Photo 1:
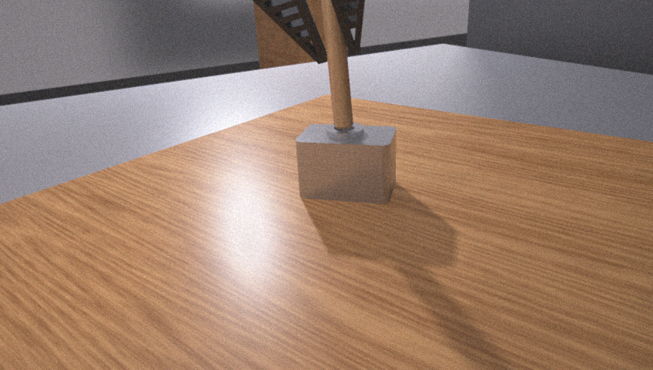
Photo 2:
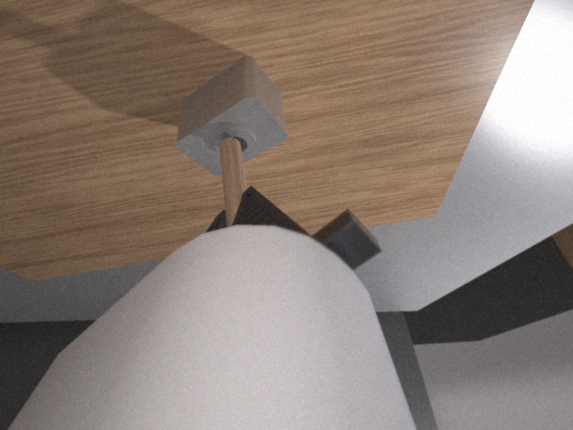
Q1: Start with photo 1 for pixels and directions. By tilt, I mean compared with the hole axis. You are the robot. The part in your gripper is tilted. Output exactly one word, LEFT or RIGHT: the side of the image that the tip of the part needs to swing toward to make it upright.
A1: LEFT

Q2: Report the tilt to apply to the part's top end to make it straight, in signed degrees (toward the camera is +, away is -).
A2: +3°

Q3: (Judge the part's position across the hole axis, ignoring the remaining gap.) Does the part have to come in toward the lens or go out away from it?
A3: out

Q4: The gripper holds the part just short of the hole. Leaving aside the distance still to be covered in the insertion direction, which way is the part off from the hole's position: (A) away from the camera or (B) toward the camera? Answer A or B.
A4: B
